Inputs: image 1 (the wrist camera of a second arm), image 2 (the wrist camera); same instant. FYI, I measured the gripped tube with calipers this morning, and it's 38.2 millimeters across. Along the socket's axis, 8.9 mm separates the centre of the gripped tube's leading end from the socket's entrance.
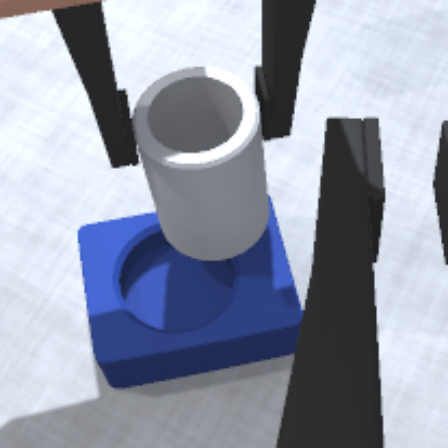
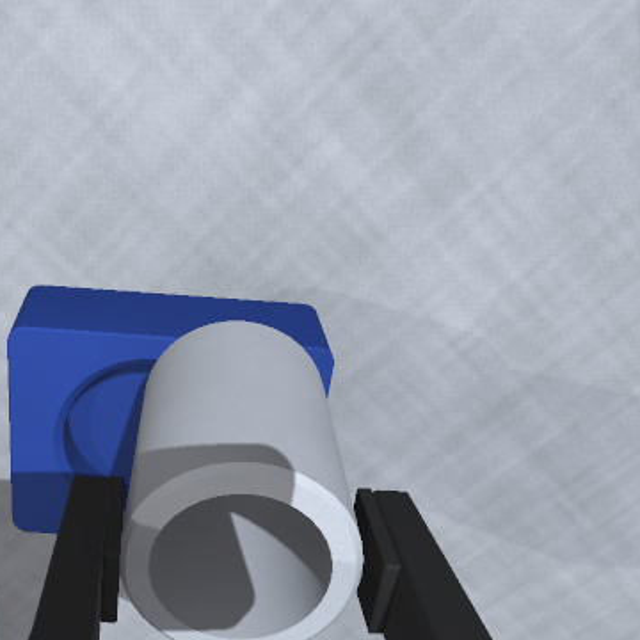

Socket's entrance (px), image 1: (175, 275)
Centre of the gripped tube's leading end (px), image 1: (214, 212)
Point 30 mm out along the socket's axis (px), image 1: (165, 231)
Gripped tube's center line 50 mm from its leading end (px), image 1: (197, 126)
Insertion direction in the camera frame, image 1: [-0.04, 0.63, 0.78]
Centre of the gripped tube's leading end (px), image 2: (233, 405)
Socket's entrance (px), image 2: (148, 446)
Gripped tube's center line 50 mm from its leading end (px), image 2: (238, 546)
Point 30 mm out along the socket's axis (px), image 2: (144, 522)
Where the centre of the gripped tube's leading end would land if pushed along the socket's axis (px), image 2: (231, 387)
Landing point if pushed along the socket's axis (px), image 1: (215, 225)
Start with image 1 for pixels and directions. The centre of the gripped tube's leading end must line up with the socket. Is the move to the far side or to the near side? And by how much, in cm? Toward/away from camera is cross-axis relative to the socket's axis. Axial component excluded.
Near side, 1.72 cm
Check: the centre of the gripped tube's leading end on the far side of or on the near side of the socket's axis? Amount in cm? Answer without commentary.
Far side, 1.72 cm
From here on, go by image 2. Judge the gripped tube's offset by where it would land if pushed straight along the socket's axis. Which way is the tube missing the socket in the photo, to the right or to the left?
It's missing it to the right.
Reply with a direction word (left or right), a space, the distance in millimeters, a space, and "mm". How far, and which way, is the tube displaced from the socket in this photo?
right 18.9 mm
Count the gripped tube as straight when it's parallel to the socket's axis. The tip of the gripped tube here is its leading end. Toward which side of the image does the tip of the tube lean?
Right
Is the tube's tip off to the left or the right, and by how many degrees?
The right, 2°
